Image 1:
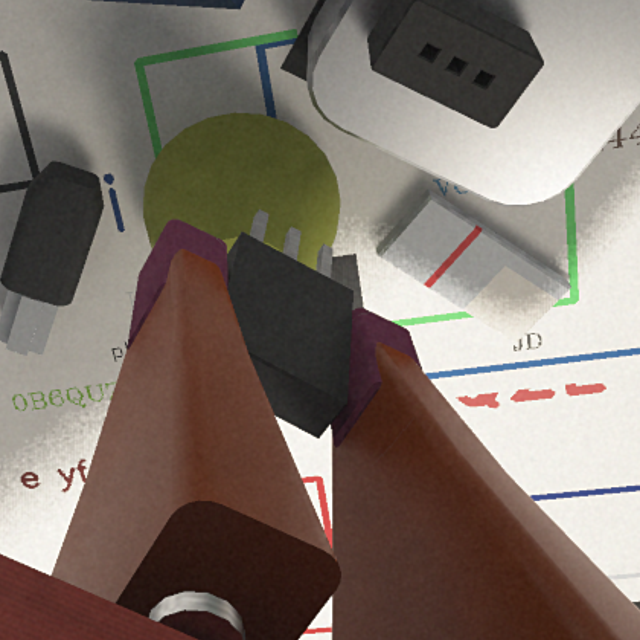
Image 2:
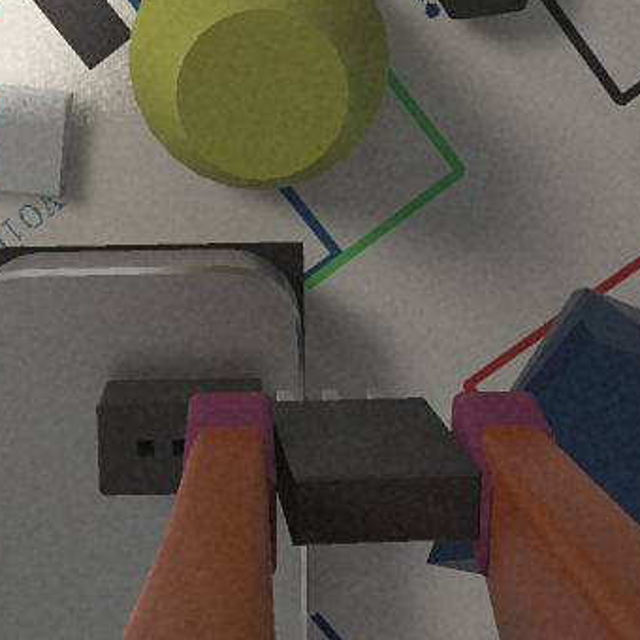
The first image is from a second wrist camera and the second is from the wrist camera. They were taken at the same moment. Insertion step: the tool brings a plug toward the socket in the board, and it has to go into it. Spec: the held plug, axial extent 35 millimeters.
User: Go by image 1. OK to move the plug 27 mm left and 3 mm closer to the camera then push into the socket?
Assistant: Not yet. That move goes the wrong way. Tilt the plug's back end 3° right and 3° farther from the camera, pivoting on its tip. Shift the plug 27 mm right and 3 mm closer to the camera. Then push it straight in.

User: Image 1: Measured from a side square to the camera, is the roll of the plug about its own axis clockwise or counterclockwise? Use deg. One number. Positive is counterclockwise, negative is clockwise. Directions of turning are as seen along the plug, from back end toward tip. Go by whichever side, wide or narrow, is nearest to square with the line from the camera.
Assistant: -22
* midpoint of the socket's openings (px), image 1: [456, 65]
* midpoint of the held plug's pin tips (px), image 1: [293, 233]
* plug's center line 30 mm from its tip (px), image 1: [272, 362]
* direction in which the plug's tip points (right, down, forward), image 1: [0.22, -0.47, 0.85]
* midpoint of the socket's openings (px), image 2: [180, 448]
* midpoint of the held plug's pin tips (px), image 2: [328, 396]
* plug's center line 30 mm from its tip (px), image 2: [377, 489]
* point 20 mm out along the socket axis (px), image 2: [172, 496]
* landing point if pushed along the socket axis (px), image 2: [311, 319]
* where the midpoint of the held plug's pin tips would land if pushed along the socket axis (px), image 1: [296, 108]
